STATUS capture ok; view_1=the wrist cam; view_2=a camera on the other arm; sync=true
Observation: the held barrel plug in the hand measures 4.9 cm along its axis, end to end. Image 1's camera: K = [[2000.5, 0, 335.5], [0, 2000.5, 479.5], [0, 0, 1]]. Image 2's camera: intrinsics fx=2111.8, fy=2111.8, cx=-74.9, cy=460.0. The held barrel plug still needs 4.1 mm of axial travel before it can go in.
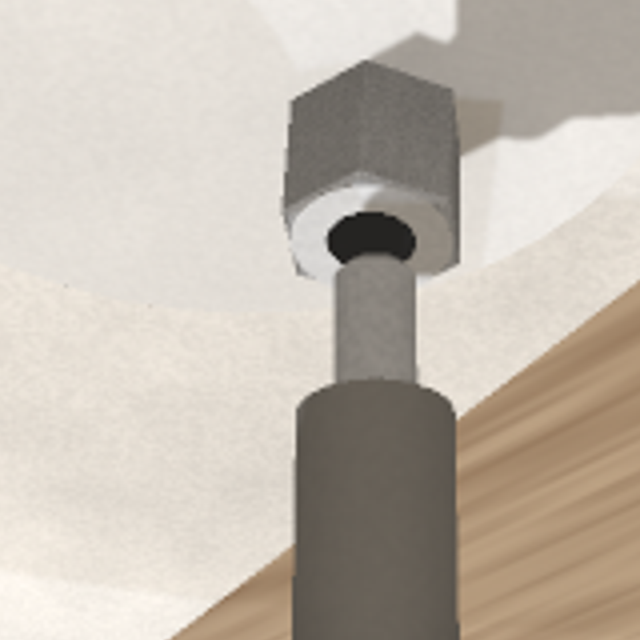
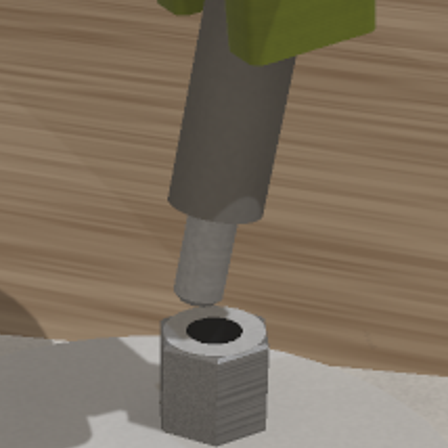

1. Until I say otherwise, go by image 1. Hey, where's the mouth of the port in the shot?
(371, 242)
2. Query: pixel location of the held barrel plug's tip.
(375, 267)
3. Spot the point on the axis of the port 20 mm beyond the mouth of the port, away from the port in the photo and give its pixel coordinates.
(359, 476)
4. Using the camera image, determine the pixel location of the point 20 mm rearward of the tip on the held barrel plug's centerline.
(375, 542)
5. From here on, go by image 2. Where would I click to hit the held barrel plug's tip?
(196, 300)
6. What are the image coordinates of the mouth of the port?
(214, 330)
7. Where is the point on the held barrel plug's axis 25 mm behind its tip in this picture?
(240, 80)
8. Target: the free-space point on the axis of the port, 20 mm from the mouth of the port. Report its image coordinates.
(218, 166)
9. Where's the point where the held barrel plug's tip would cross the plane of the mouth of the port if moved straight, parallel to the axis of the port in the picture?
(196, 333)
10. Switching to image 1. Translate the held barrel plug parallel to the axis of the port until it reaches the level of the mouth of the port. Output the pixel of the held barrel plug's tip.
(377, 221)
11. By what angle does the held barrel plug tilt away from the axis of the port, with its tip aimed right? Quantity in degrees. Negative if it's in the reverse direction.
-2
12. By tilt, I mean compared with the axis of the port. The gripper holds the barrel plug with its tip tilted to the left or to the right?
The tip is tilted to the left.
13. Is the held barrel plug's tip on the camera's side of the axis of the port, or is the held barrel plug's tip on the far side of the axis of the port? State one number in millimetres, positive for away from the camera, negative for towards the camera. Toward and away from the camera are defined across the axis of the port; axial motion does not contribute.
-2
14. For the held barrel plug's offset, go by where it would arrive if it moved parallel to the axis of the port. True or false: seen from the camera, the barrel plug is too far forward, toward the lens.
True
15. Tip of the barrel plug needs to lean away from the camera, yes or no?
Yes
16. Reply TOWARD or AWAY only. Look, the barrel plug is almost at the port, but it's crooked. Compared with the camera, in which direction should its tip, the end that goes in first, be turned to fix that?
AWAY
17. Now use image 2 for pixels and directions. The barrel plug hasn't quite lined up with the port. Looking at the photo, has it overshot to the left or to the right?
It has overshot to the left.
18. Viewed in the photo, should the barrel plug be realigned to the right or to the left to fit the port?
Right
